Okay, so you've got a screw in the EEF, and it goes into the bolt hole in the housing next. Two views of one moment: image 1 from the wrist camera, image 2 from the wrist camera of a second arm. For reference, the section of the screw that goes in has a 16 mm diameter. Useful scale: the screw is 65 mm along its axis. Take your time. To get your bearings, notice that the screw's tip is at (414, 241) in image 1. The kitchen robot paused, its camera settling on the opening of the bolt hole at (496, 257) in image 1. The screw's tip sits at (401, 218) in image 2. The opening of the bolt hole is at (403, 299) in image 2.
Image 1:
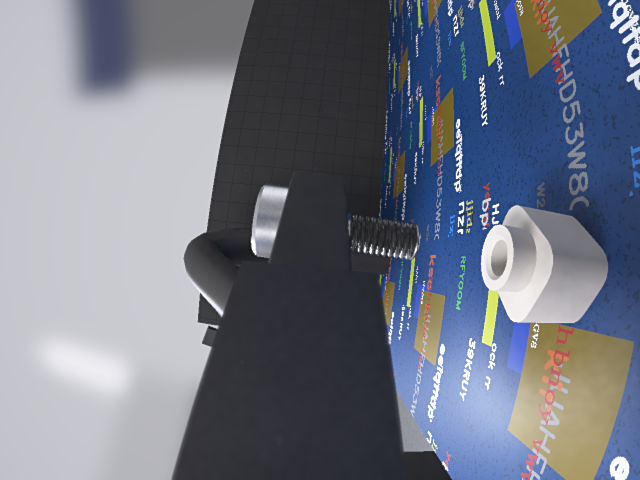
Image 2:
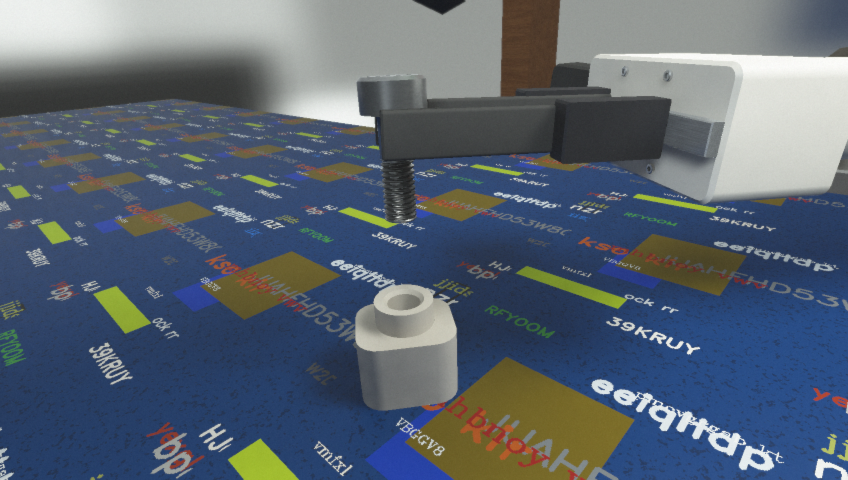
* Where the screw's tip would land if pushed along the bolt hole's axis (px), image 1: (501, 252)
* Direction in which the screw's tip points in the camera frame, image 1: [0.99, 0.14, 0.01]

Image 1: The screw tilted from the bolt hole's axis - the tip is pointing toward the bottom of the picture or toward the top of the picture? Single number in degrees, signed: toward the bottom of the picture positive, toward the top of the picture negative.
2

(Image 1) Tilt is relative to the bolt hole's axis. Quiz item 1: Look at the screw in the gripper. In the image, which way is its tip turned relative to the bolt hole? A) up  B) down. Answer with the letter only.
B
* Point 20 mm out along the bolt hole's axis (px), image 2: (401, 264)
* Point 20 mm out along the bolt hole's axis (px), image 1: (458, 253)

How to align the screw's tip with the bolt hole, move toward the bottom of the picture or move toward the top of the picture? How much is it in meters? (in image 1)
0.0027 m down

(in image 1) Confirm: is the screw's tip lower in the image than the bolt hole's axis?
No
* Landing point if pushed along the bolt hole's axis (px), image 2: (406, 294)

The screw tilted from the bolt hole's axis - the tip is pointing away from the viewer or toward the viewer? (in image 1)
Away

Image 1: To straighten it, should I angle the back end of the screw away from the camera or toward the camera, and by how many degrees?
Away from the camera, 2 degrees
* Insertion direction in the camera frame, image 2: [0.04, 0.91, 0.41]
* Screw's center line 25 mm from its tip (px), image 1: (356, 233)
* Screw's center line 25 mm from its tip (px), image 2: (397, 167)

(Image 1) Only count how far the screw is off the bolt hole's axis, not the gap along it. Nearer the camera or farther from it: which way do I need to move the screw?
Farther from it.

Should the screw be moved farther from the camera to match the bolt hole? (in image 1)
Yes
